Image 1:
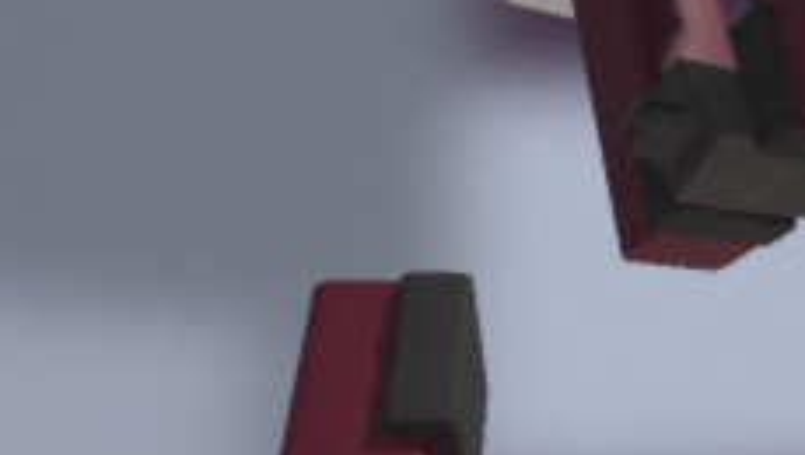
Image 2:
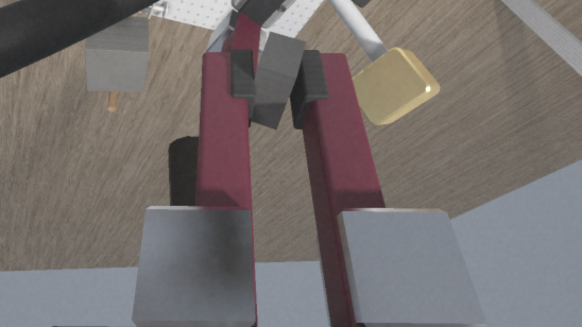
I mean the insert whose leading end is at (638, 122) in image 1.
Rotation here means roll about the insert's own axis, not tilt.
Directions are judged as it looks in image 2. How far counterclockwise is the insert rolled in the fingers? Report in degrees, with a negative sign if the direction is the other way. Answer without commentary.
-19
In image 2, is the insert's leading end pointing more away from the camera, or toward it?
Away
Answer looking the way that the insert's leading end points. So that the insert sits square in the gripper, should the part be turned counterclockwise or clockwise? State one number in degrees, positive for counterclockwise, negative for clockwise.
19
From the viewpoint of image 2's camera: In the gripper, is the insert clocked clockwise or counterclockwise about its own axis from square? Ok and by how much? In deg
Clockwise, 19 deg
